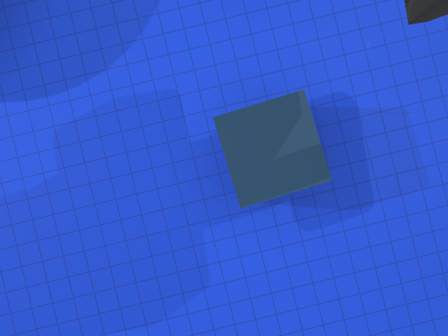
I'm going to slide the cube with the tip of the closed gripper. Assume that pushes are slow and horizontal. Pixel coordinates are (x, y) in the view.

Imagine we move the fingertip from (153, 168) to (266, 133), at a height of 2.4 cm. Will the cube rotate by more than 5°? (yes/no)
yes
